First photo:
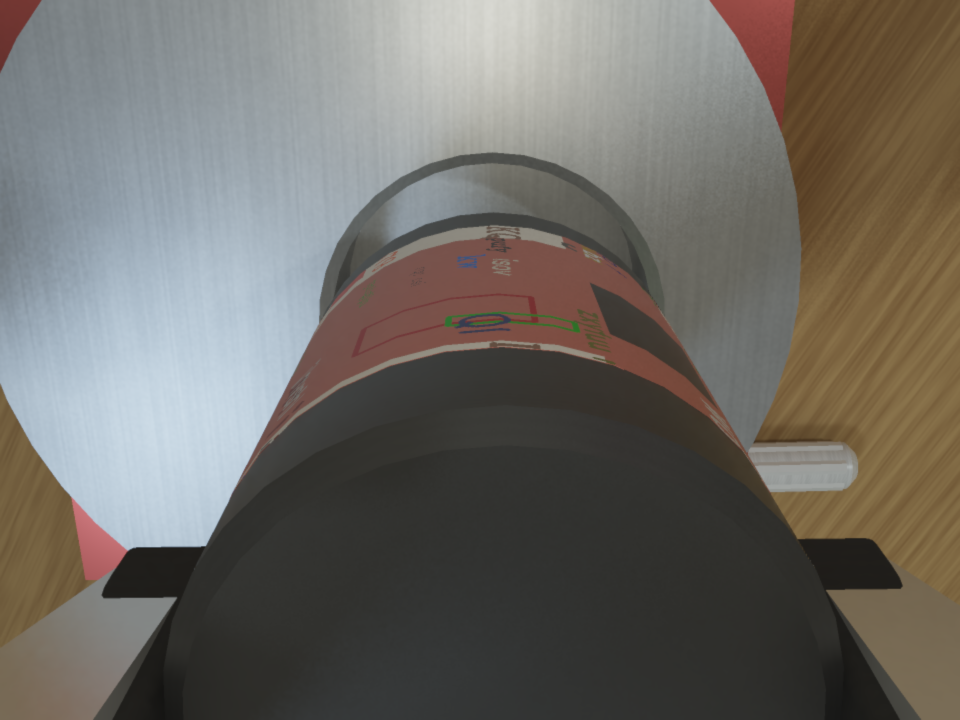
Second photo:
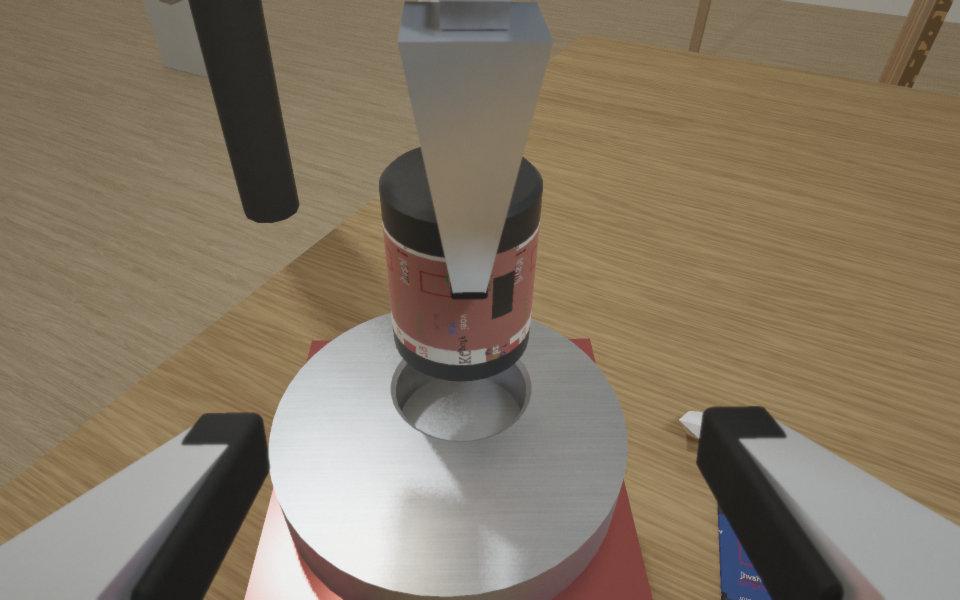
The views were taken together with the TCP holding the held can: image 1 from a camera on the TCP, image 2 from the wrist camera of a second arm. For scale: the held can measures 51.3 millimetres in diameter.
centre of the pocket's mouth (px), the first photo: (491, 327)
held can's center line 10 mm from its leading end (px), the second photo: (461, 315)
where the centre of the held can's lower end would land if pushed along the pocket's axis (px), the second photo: (461, 384)
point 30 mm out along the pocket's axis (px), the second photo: (461, 330)
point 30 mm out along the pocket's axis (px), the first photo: (493, 395)
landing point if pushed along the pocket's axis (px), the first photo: (491, 328)
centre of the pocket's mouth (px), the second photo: (461, 384)
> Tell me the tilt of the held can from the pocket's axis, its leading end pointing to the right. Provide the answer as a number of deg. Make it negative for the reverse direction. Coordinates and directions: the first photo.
-0.3
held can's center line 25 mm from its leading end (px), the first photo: (495, 470)
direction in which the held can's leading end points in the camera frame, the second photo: [-0.01, 0.77, 0.64]
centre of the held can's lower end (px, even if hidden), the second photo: (461, 335)
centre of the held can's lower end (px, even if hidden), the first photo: (492, 390)
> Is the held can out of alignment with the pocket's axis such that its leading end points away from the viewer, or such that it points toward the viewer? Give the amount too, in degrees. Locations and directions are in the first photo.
0.0 degrees
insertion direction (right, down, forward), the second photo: [-0.01, 0.77, 0.64]
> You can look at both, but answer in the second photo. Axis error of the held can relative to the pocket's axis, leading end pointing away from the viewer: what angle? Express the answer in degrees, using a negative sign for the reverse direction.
-0.3
